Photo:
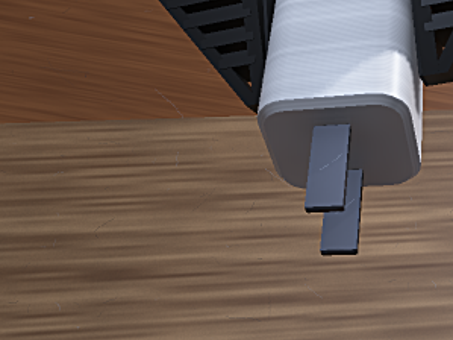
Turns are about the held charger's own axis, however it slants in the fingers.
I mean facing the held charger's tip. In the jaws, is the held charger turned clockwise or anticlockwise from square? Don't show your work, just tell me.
Clockwise

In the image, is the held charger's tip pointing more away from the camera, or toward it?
Toward

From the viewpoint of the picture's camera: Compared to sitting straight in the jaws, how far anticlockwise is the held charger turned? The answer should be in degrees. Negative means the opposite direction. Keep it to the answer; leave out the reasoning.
-6
